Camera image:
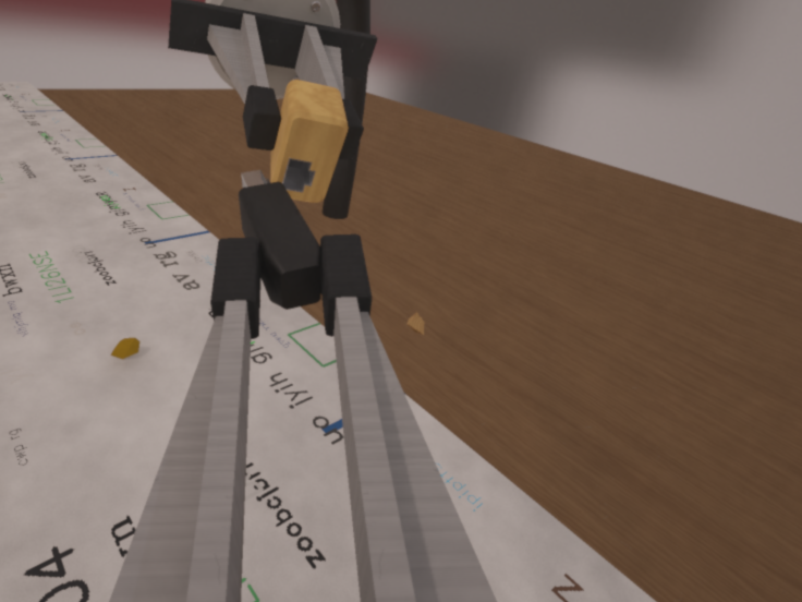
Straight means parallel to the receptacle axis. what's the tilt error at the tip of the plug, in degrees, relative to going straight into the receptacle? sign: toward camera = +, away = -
-7.4°
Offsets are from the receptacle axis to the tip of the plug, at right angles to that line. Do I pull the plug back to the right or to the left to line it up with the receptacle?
right
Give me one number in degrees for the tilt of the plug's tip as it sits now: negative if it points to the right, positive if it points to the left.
+14.9°
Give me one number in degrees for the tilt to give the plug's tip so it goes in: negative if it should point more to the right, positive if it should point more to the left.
-14.9°
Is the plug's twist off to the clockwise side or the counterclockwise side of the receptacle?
counterclockwise
